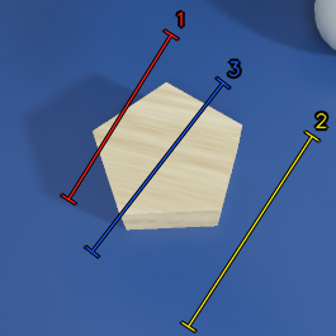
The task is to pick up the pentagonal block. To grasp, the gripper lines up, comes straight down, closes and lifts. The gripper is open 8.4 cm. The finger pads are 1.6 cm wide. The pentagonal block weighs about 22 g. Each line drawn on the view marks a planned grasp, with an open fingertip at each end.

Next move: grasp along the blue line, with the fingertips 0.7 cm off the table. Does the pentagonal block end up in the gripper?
Yes.
